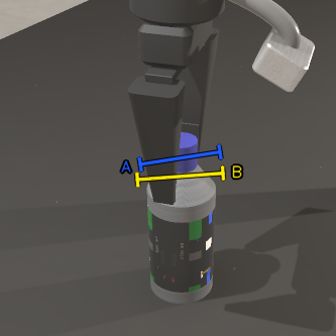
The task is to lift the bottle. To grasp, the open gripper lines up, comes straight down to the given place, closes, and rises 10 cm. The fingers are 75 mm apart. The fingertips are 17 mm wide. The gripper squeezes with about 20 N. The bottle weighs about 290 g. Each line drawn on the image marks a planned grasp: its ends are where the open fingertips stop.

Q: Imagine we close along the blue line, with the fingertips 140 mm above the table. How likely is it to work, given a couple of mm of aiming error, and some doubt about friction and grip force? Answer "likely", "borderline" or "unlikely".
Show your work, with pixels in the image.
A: Open fingertips: (140, 164) and (219, 152)
Way in: clear.
The fingers overlap it by 24 mm from their tips.
Width at the pads: 27 mm
Once gripped, the pads press on it about 10° from head-on.
Weight: about 290 g
Center of mass: (181, 229), 9 mm horizontally from the middle of where it's gripped
The pads can hold that.
Answer: likely
